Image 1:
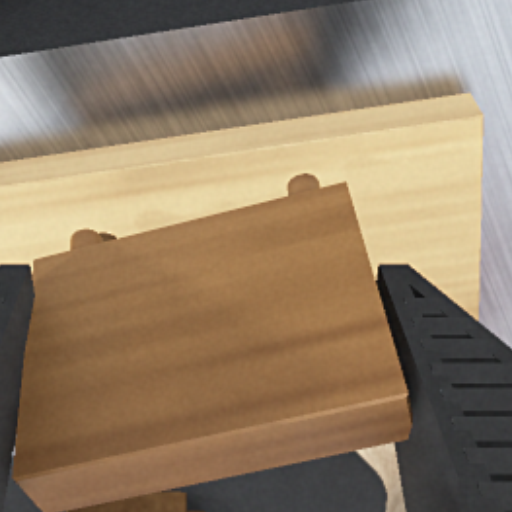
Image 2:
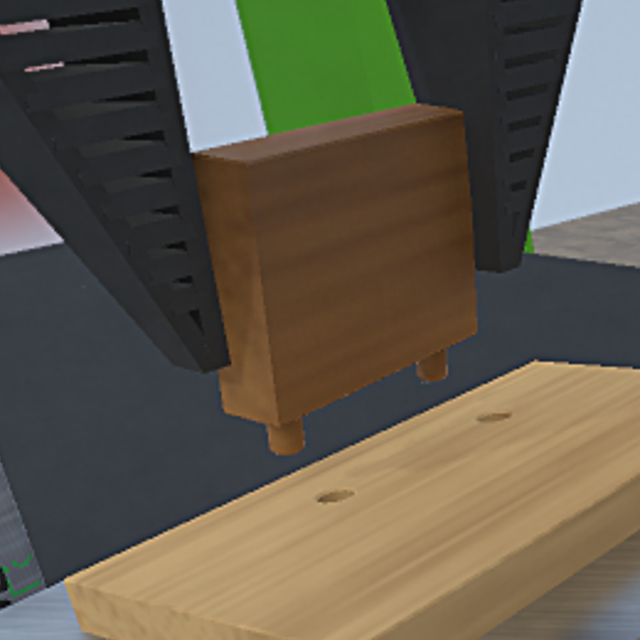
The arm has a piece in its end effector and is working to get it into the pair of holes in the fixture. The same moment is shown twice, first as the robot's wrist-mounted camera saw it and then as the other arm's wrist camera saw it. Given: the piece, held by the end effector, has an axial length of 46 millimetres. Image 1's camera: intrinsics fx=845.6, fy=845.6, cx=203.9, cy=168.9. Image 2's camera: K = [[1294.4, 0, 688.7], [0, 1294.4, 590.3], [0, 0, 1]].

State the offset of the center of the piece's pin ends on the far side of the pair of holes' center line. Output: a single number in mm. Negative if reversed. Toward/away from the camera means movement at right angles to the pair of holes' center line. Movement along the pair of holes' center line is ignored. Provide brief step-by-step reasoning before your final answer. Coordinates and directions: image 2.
Image 2: leading end at [365, 411], pair of holes at [419, 452]
Image 1: leading end at [192, 210], pair of holes at [206, 232]
Let g be the gap along the axis, d the offset away from image 2's camera, and s the offset to the right in image 2
s ≈ -7.3 mm
In image 2 it looks 8.6 mm out along the axis: 0.95 g + 0.31 d + 0.01 s = 8.6
In image 1 it looks -3.7 mm out along the axis: 0.61 g - 0.66 d + 0.44 s = -3.7
Solving: g = 6.8 mm, d = 7.1 mm
Answer: 7.1
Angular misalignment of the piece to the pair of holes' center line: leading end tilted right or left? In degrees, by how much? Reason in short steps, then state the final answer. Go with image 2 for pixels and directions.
Leading end at [365, 411]
30 mm back along its center line: [349, 233]
If it were straight, that would be at [323, 231]
The difference has a component of 25.1 px right
At about 6.44 px/mm, that's 25.1 / 6.44 = 3.9 mm
Its rear end leans asin(3.9 / 30) = 7° that way, so its leading end points left
Answer: left, 7°
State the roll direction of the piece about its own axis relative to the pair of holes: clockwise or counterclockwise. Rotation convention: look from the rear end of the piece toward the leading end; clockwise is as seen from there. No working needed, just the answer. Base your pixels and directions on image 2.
counterclockwise
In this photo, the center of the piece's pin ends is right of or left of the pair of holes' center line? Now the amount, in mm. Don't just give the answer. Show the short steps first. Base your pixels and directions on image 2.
Leading end at [365, 411], pair of holes at [419, 452]
Gap along the axis ≈ 6.8 mm
Pushed straight in, it lands at [374, 449]
Its miss has a component of 43.9 px left
Scale that way ≈ 5.99 px/mm
Offset = 43.9 / 5.99 = 7.3 mm
Answer: left, 7.3 mm
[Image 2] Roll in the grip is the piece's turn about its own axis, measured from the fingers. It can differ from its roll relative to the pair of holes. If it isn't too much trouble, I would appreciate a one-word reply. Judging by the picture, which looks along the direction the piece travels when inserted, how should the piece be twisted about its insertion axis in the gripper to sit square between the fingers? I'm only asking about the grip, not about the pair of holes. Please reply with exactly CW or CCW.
CW
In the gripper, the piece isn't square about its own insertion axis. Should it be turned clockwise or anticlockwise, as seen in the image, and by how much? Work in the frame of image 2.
clockwise, 16°
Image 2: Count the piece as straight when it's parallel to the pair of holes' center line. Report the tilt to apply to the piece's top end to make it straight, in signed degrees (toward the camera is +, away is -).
-6°
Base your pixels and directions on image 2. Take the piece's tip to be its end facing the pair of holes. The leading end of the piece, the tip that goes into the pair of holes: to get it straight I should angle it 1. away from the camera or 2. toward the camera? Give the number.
2
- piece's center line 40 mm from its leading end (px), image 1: [211, 420]
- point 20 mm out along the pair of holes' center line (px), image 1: [209, 306]
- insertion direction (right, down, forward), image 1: [-0.02, -0.54, 0.84]
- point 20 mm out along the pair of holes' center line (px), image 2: [394, 336]
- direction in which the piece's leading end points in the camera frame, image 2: [-0.04, 0.87, 0.50]
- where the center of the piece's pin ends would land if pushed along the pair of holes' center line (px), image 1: [192, 187]
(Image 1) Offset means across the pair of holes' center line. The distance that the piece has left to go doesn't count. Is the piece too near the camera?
Yes
